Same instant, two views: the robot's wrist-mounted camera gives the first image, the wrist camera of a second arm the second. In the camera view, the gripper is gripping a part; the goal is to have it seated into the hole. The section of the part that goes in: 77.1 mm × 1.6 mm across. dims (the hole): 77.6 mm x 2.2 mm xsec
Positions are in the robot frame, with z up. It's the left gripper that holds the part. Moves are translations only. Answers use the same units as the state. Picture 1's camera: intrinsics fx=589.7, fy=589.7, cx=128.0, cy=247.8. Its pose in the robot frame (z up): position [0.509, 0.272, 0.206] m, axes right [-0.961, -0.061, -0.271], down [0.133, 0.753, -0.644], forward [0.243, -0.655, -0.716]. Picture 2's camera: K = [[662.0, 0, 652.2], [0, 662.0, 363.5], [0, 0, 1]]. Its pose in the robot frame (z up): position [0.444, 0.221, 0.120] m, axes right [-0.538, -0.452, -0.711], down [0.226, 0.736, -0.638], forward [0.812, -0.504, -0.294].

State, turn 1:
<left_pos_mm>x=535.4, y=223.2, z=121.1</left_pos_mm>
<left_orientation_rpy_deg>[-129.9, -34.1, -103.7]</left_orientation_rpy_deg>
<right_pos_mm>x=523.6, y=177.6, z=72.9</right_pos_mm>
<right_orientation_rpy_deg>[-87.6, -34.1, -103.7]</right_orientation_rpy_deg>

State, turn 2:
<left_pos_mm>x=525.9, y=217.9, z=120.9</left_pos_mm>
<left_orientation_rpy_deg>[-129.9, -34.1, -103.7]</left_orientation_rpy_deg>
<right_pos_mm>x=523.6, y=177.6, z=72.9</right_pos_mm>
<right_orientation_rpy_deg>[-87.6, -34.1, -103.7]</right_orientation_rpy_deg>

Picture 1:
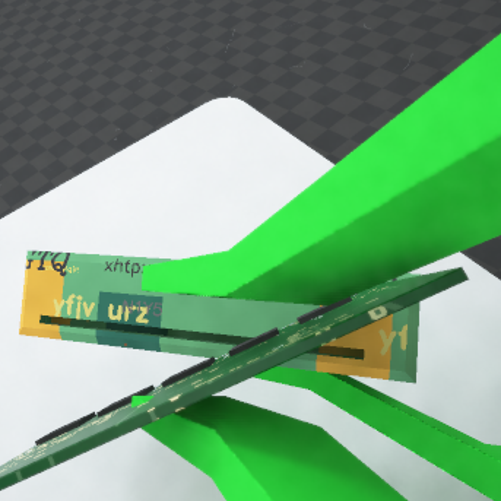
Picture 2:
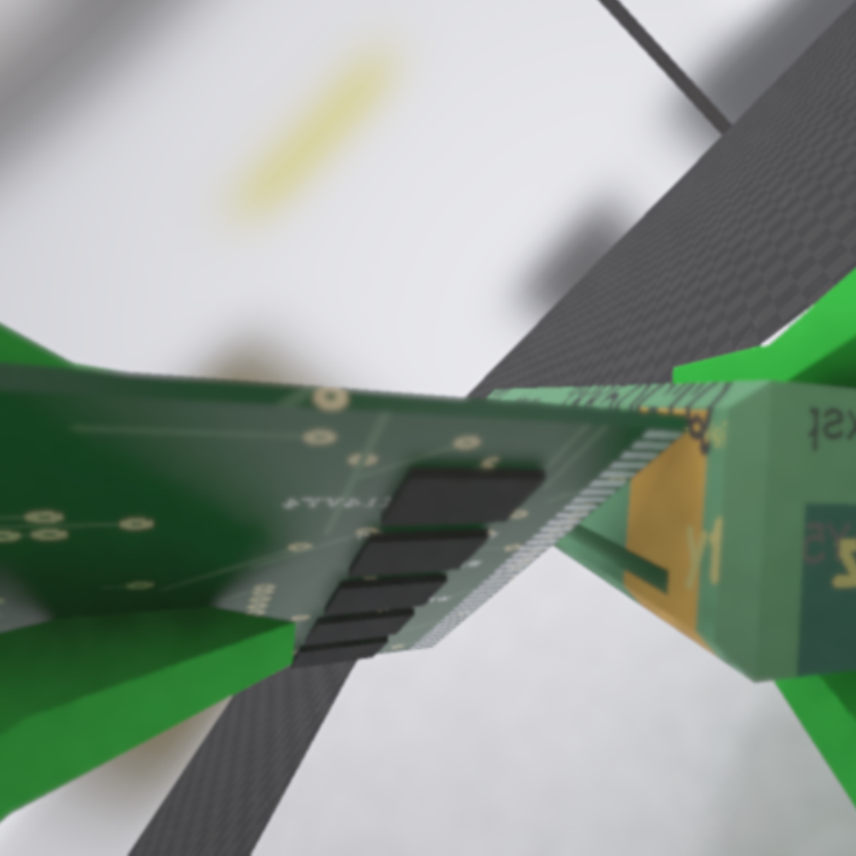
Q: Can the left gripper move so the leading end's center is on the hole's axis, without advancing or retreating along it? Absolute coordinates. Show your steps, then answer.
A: Now at x=525.9, y=217.9, z=120.9
Move by x=6.6, y=-6.2, z=3.2
x: 525.9 + 6.6 = 532.5
y: 217.9 - 6.2 = 211.7
z: 120.9 + 3.2 = 124.1
=> x=532.5, y=211.7, z=124.1
